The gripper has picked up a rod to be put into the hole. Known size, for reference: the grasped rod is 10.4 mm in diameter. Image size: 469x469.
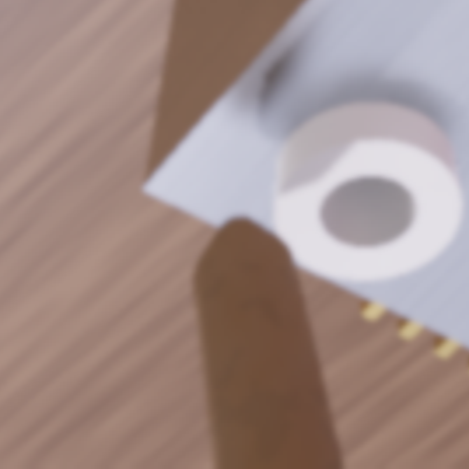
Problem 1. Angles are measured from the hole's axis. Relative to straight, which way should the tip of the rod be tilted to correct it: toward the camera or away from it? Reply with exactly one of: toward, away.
toward

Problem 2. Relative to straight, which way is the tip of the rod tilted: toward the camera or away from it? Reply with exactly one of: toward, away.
away

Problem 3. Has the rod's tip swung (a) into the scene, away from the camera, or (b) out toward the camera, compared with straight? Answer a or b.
a

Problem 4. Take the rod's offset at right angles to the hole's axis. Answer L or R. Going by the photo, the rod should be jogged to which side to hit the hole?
R

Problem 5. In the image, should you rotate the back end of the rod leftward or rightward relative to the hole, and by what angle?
Leftward, 10.2°

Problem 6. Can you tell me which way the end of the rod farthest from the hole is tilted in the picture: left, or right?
Right

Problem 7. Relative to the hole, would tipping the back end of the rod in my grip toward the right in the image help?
No

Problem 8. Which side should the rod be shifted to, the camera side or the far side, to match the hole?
The far side, 1.4 mm.

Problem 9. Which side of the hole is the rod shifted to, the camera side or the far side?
The camera side, 1.4 mm.

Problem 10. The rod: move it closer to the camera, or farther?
Farther
